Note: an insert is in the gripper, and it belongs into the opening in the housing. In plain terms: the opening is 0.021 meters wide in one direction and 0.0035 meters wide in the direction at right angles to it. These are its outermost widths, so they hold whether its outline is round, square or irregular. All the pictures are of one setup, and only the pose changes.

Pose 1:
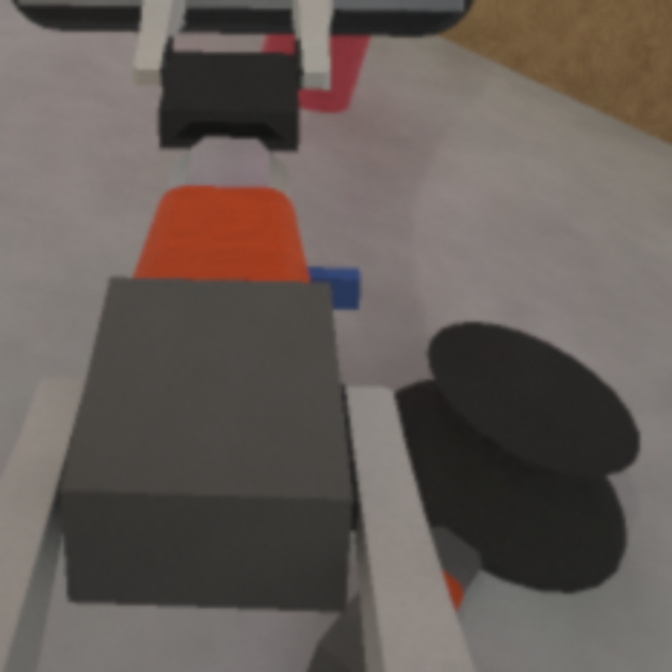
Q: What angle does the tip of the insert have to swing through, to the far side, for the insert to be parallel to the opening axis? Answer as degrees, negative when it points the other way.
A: 0

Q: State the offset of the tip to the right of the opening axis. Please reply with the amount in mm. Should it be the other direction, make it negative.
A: 0.5

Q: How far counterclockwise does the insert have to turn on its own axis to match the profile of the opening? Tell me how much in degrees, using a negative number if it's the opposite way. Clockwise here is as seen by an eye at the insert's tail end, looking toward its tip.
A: 0

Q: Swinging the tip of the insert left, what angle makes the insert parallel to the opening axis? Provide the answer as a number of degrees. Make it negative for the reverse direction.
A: 0

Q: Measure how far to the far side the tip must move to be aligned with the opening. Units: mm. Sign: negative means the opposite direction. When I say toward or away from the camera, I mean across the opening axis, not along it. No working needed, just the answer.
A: 2.2

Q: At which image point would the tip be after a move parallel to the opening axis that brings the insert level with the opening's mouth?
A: [232, 120]

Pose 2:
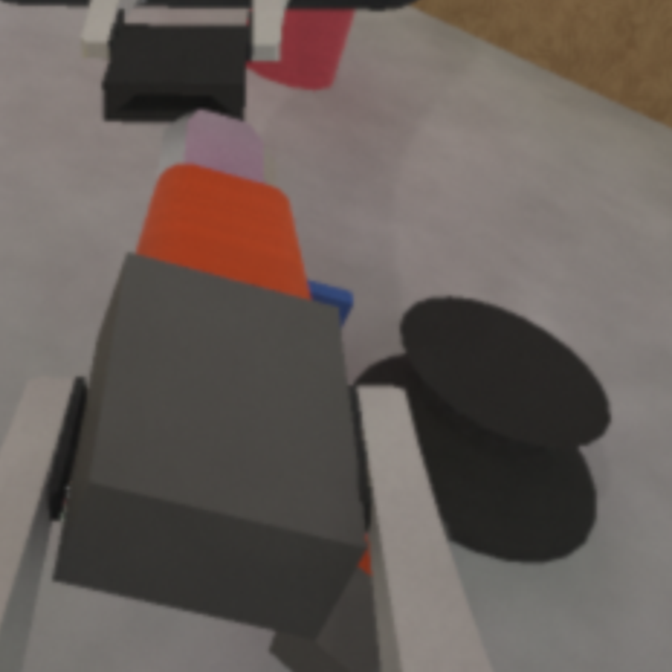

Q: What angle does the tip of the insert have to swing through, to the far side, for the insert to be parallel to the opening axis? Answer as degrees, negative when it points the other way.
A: 3

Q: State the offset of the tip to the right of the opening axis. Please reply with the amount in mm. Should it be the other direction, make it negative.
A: 9.0

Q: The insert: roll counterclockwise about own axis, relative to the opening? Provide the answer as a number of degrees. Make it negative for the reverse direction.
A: -18

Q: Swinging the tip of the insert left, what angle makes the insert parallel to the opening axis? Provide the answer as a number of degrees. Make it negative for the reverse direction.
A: -1

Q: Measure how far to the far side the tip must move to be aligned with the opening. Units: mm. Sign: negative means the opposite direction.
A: 2.0

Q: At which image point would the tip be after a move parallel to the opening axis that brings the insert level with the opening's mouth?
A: [225, 99]
